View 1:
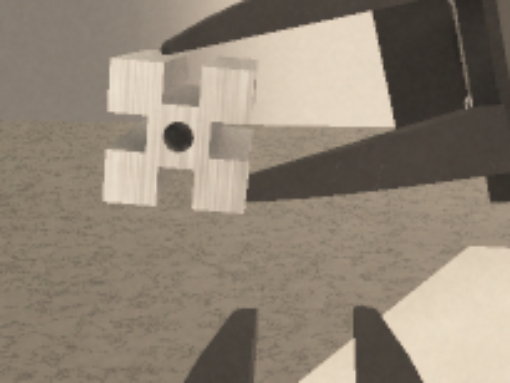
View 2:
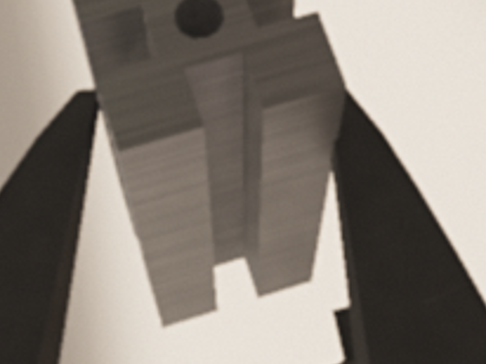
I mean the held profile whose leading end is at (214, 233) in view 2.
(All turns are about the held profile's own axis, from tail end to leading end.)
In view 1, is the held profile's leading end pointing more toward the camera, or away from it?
toward
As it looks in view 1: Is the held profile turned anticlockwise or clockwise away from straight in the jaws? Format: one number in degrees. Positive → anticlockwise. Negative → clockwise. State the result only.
-17
